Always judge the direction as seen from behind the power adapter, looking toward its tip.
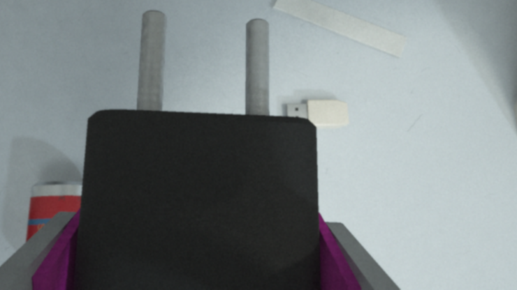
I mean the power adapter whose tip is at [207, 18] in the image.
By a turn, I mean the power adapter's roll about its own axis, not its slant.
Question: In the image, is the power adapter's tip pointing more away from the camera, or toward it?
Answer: away
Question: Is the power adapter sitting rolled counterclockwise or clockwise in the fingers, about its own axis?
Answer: clockwise
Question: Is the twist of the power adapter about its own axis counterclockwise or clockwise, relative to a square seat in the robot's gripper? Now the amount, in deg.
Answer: 6° clockwise
